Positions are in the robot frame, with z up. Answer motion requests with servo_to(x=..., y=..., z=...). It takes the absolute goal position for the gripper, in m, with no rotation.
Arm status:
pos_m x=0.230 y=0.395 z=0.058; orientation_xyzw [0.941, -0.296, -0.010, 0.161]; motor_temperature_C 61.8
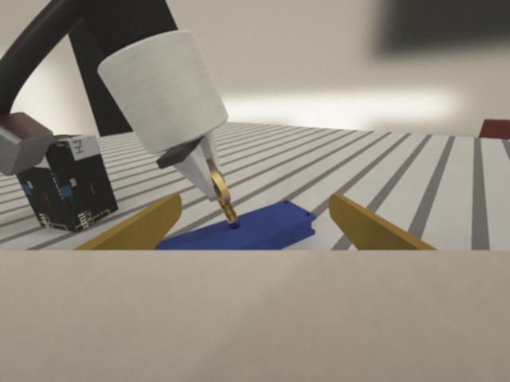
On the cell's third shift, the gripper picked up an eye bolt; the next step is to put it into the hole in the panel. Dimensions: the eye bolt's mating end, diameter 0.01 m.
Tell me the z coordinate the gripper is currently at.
0.058 m
